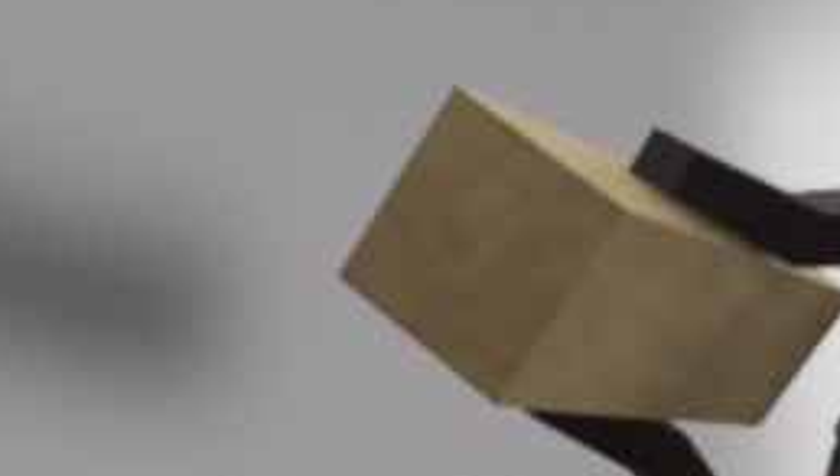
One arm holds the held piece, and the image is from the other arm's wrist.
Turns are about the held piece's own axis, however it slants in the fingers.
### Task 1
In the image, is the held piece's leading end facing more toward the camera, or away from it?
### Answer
Toward

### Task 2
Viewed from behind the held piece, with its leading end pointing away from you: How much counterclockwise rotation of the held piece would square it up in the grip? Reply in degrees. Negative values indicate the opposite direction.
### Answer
-4.3

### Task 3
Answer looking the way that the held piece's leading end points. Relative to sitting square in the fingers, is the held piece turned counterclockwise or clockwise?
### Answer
Counterclockwise
